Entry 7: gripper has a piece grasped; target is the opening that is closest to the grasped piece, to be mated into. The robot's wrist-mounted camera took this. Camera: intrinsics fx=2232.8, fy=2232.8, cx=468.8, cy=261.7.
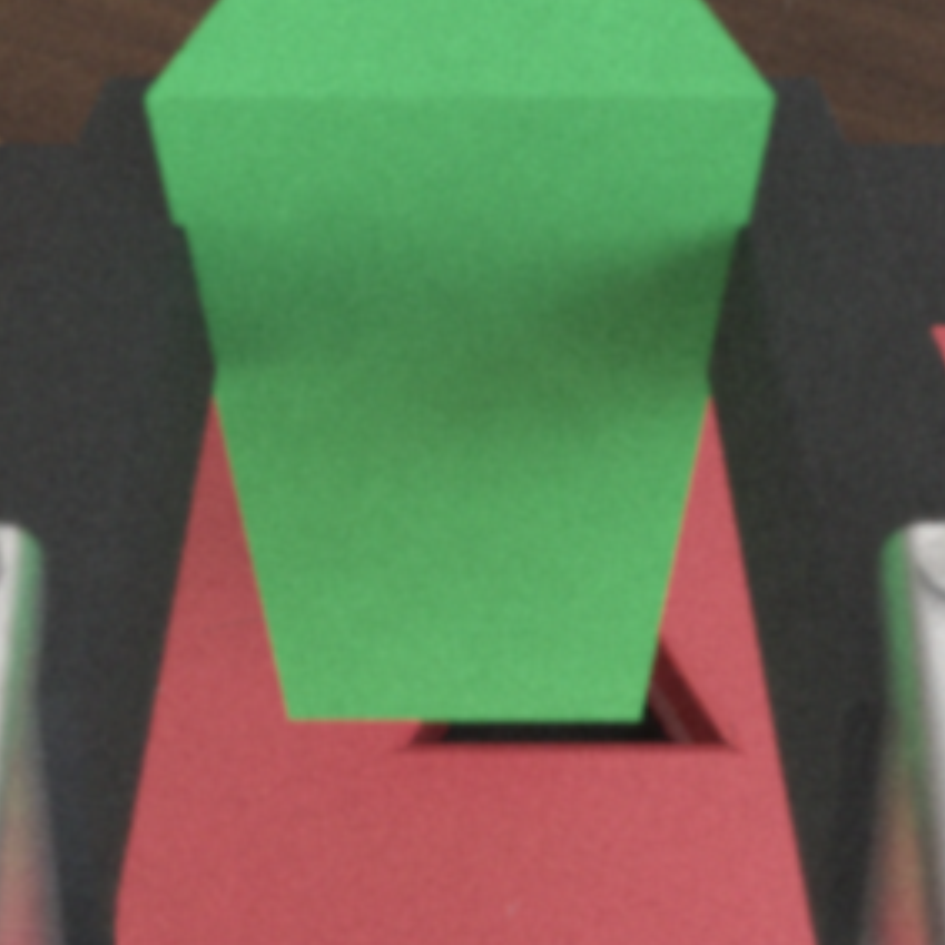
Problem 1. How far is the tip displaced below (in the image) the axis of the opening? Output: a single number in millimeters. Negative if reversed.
2.2

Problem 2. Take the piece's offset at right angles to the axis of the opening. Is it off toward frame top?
No

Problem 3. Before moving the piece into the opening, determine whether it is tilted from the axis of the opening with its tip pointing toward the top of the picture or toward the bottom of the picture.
down

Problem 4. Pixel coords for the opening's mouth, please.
[567, 649]

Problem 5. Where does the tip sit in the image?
[463, 623]

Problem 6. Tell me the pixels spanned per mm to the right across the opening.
10.9

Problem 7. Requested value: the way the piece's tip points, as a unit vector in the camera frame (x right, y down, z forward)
[0.00, 0.49, 0.87]

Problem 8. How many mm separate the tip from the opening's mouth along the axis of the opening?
Unclear when looking along the axis: probably 6 to 28 mm. A side view would help.

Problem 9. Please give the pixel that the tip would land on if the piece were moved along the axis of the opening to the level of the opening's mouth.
[463, 673]
